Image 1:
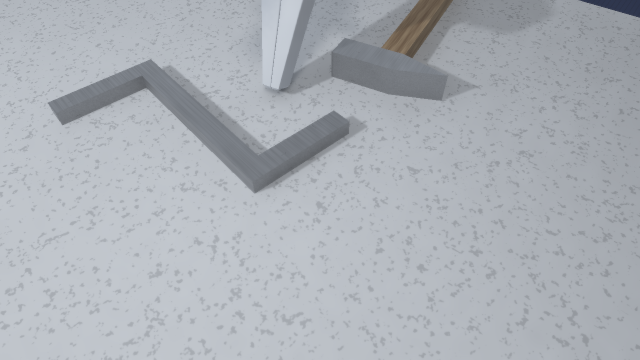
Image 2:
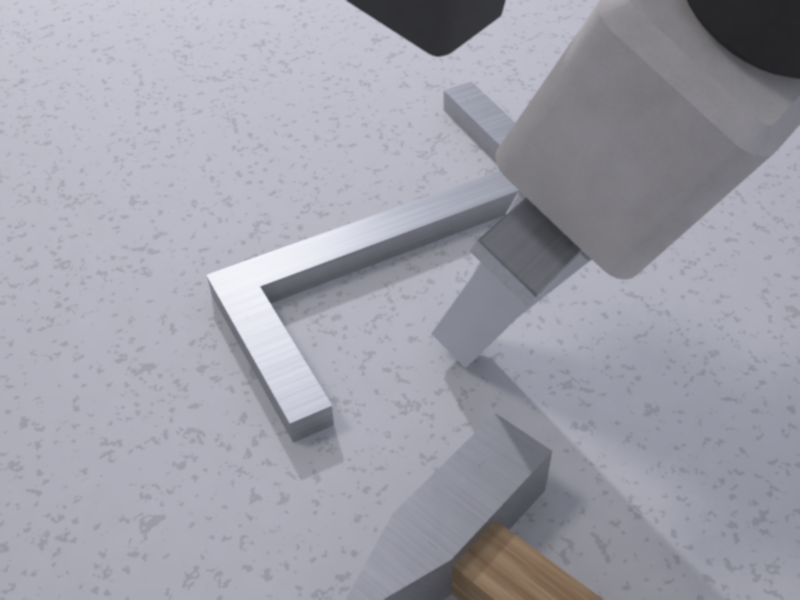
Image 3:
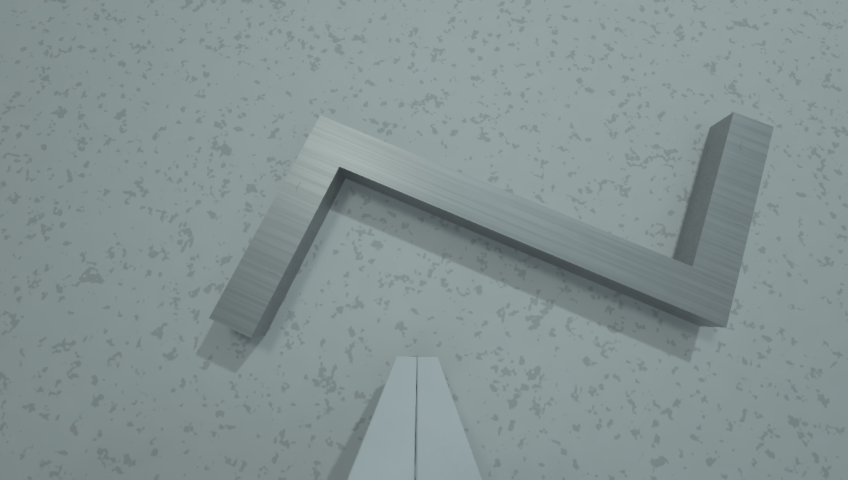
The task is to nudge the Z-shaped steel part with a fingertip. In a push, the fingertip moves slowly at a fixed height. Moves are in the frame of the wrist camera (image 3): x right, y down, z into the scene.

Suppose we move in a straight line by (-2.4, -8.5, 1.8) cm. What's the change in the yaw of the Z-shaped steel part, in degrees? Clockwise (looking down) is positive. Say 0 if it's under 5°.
11

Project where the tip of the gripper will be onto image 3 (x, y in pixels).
(355, 137)

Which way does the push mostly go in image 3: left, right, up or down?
up

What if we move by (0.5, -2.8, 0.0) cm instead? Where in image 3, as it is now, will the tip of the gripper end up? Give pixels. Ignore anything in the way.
(430, 293)
